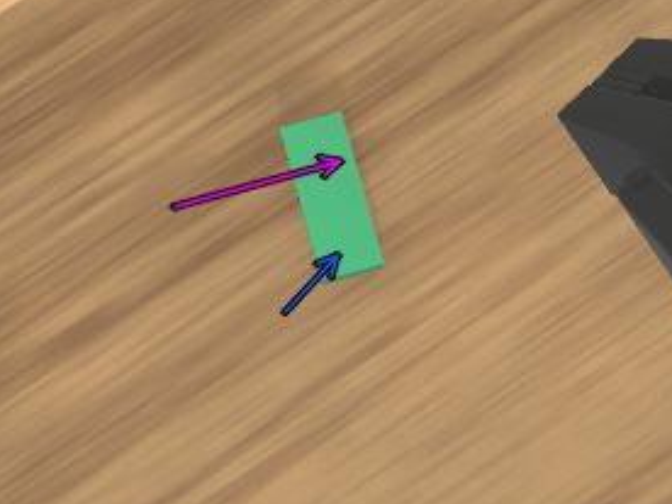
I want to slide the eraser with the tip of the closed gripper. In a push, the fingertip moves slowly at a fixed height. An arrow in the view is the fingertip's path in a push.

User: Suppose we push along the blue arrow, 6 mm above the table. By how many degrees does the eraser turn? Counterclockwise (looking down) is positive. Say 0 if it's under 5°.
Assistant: 28
